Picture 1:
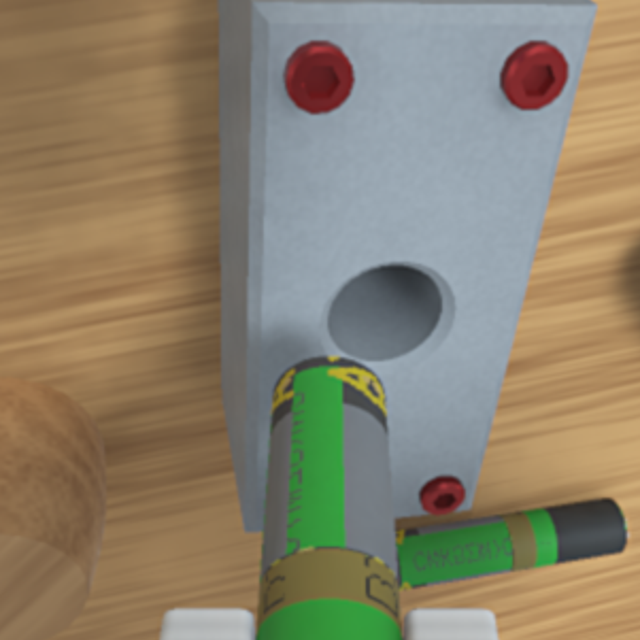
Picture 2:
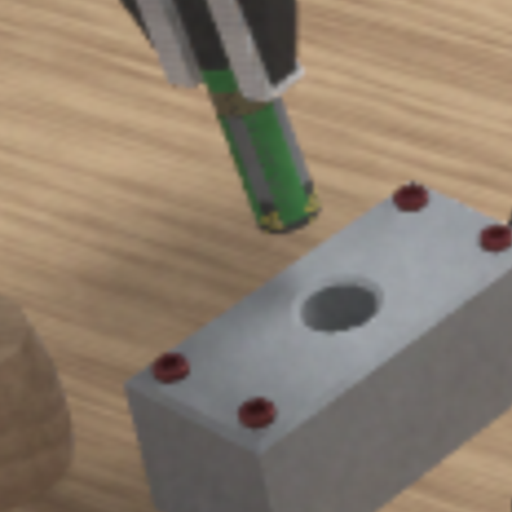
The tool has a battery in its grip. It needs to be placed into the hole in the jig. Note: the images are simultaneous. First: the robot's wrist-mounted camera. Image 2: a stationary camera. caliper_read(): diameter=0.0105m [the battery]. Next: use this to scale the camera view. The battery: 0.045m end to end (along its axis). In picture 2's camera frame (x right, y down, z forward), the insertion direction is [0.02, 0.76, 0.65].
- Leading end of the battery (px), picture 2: (290, 218)
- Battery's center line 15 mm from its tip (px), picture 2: (260, 138)

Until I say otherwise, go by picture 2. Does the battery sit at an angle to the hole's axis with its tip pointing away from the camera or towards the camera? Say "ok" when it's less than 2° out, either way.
Towards

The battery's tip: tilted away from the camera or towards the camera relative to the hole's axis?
Towards
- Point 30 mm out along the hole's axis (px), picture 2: (307, 153)

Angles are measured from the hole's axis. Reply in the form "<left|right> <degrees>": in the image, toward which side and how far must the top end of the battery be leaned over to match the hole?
right 8

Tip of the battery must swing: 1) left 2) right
1

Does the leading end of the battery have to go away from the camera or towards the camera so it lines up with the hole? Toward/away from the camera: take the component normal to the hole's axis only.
Towards

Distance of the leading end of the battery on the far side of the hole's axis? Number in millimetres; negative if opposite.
7.8
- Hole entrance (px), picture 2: (337, 303)
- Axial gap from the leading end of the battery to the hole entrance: 12.6 mm
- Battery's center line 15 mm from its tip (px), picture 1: (328, 519)
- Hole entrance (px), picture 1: (387, 321)
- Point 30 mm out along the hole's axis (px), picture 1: (477, 536)
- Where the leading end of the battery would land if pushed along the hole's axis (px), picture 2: (303, 280)
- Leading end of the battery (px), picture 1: (328, 396)
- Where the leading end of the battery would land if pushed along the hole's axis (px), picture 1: (305, 317)
